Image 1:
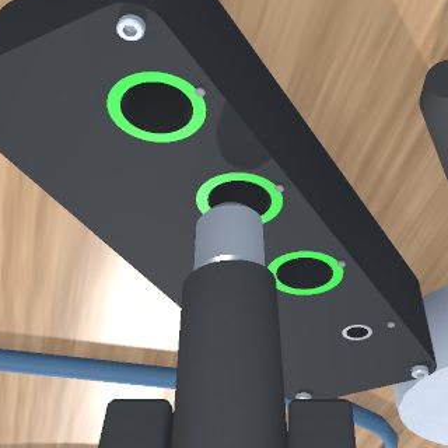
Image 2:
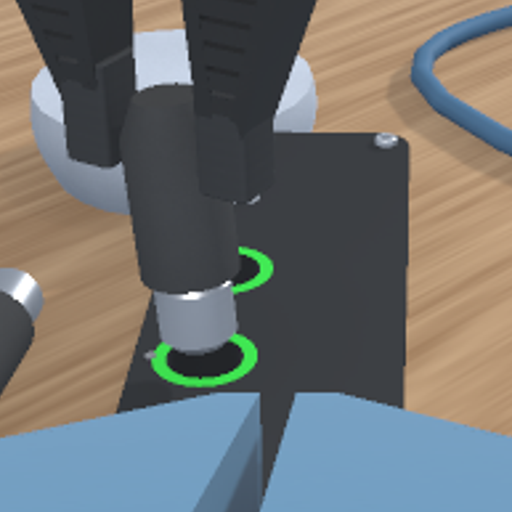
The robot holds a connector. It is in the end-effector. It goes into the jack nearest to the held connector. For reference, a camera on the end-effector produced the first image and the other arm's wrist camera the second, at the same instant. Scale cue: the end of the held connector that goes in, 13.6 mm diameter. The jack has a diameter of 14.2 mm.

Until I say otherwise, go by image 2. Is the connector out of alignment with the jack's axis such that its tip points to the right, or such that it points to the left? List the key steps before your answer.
Tip at (200, 340)
30 mm back along its center line: (178, 186)
If it were straight, that would be at (190, 189)
The difference has a component of 11.6 px to the left
At about 5.98 px/mm, that's 11.6 / 5.98 = 1.9 mm
Its tail end leans asin(1.9 / 30) = 4° that way, so its tip points to the right
Answer: Right
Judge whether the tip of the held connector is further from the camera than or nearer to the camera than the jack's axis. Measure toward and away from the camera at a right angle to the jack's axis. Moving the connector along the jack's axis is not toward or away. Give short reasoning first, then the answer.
Image 2: tip at (200, 340), jack at (204, 357)
Image 1: tip at (229, 216), jack at (239, 200)
Let g be the gap along the axis, d the offset away from image 2's camera, and s the offset to the right in image 2
s ≈ -0.6 mm
In image 2 it looks 2.9 mm out along the axis: 0.85 g + 0.53 d = 2.9
In image 1 it looks -1.9 mm across the axis (right is positive): 0.66 d - 0.75 s = -1.9
Solving: g = 5.6 mm, d = -3.6 mm
Answer: Nearer
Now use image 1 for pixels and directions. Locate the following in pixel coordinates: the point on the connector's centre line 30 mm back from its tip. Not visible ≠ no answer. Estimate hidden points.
(230, 390)
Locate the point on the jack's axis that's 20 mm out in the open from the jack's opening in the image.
(232, 297)
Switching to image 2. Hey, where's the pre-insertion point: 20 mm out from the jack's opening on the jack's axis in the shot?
(198, 260)
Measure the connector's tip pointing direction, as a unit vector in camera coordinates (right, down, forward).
[0.08, 0.89, 0.46]
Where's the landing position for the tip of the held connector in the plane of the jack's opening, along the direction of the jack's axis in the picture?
(202, 367)
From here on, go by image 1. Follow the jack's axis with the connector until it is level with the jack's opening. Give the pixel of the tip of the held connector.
(231, 191)
